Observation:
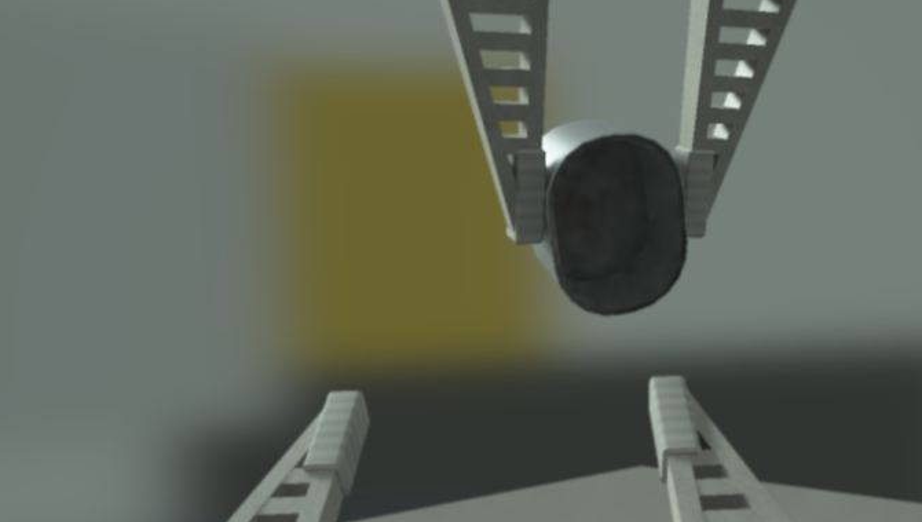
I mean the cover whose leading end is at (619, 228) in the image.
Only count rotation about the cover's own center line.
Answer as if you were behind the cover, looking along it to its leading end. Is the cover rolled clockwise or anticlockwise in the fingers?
clockwise

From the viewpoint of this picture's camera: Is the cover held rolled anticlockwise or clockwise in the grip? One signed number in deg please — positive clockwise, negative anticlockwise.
-11

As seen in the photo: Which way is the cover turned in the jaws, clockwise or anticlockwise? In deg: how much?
anticlockwise, 11°

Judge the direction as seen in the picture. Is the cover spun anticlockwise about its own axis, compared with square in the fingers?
yes
